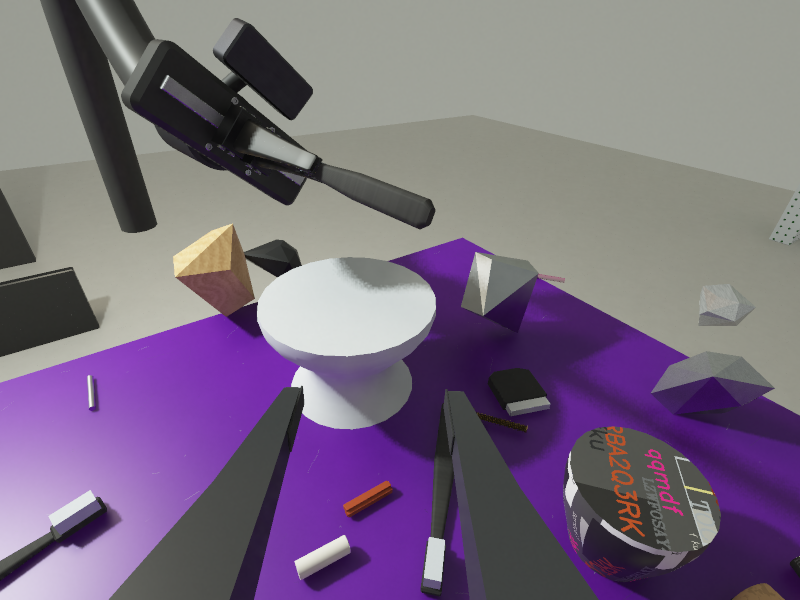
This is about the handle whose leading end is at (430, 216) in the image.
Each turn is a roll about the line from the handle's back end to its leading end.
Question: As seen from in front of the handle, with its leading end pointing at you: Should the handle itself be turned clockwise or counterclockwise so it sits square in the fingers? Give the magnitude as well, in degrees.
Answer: Clockwise, 17°
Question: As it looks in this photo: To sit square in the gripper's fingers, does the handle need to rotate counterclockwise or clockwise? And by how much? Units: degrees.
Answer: Clockwise, 17°
